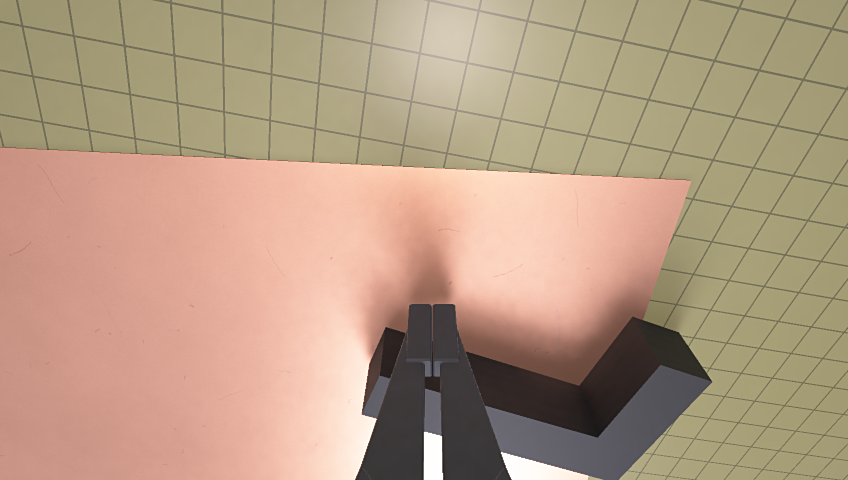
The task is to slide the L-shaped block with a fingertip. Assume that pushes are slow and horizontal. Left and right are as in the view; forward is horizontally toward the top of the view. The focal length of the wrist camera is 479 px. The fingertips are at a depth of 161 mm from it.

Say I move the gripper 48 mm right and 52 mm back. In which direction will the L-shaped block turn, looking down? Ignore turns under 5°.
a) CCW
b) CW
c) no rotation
a
